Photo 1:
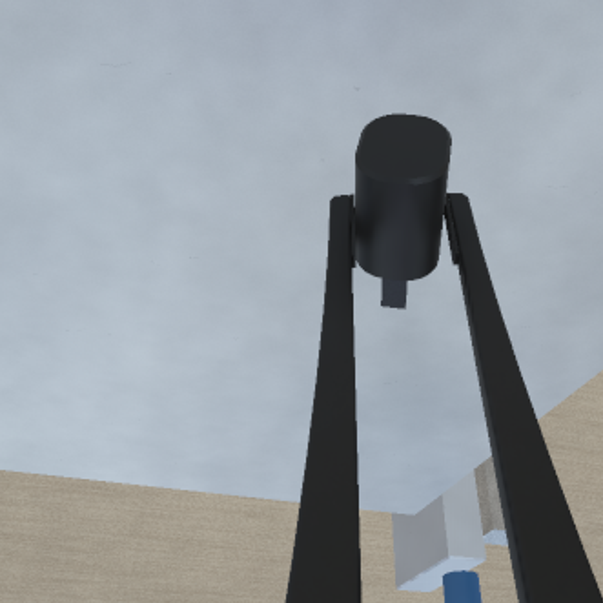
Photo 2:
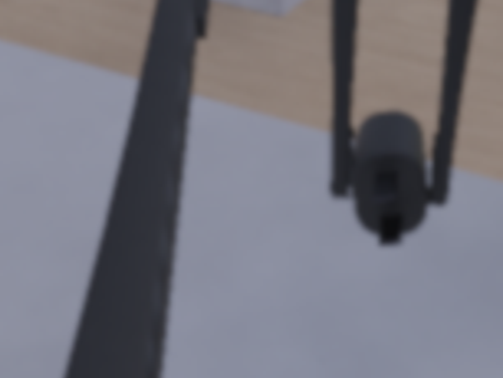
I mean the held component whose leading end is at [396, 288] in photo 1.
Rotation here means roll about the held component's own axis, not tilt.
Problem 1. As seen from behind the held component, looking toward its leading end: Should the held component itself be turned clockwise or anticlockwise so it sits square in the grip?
Anticlockwise

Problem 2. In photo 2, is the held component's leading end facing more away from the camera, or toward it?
Toward

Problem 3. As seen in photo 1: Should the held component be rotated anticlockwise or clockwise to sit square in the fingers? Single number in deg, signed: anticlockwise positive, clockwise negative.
11

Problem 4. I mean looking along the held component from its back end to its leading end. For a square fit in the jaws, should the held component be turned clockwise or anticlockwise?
Anticlockwise

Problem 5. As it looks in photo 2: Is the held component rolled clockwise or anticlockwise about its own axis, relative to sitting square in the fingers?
Anticlockwise
